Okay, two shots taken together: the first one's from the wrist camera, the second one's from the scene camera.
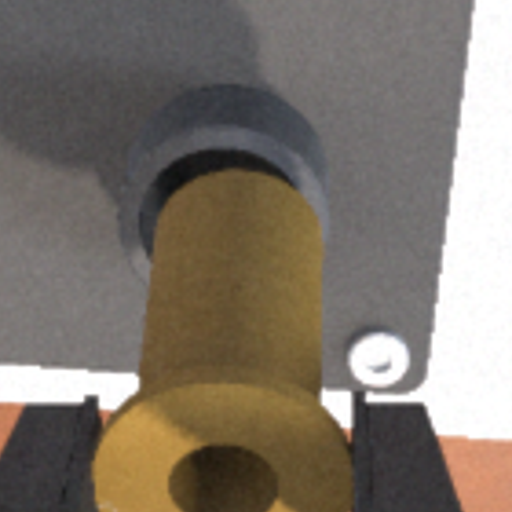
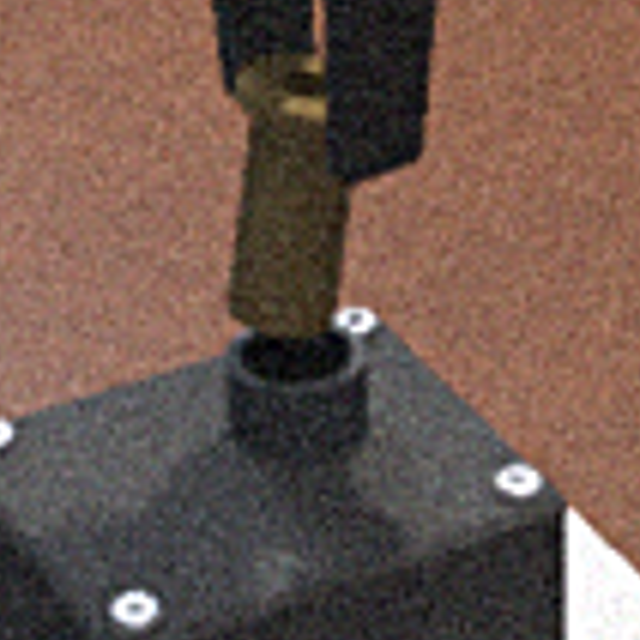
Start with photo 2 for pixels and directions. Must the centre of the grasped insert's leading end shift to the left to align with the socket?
no

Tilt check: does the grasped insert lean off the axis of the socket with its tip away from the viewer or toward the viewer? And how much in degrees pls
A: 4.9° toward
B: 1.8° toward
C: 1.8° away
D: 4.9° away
A

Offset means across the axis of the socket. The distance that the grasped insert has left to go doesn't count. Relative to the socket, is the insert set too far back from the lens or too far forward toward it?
Too far back from the lens, 0.8 mm.

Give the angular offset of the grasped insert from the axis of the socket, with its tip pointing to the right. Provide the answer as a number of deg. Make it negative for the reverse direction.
-8.5
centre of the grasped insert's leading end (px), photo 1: (238, 241)
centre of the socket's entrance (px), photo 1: (223, 225)
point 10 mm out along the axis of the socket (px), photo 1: (218, 272)
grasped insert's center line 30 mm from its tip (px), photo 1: (224, 460)
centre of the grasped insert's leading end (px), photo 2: (280, 310)
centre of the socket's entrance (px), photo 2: (296, 351)
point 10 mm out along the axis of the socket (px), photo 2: (294, 287)
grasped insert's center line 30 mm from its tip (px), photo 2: (307, 107)
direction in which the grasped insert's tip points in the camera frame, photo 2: [-0.12, 0.96, 0.27]
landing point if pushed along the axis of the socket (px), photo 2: (281, 349)
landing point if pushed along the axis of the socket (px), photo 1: (241, 213)

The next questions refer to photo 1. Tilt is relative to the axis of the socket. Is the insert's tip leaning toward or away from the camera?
It's leaning toward the camera.

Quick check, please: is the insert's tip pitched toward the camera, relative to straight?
Yes

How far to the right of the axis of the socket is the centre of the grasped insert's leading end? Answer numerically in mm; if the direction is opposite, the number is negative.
+1.6
